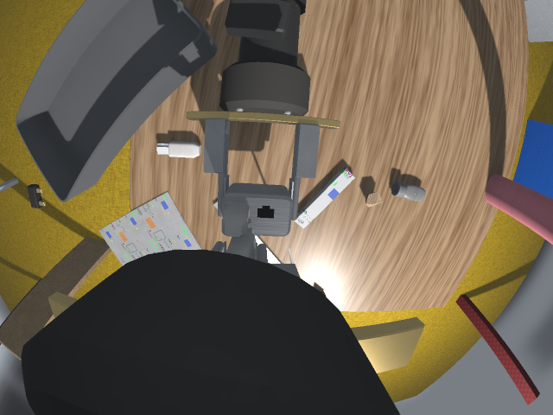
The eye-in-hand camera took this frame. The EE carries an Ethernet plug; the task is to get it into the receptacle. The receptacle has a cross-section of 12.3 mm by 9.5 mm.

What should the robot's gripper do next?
Twist the Ethernet plug 18 deg clockwise, as seen from its rear end. Shift the Ethernet plug 13.4 mm to the right and 14.5 mm toward the viewer. Then slide it straight in.
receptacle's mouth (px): (265, 213)
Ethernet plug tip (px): (246, 232)
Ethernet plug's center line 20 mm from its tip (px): (243, 244)
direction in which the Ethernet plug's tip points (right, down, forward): [-0.03, -0.29, 0.96]
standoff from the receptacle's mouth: 5.3 mm
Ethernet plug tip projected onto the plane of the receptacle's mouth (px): (246, 229)
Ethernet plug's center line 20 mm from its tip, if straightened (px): (244, 245)
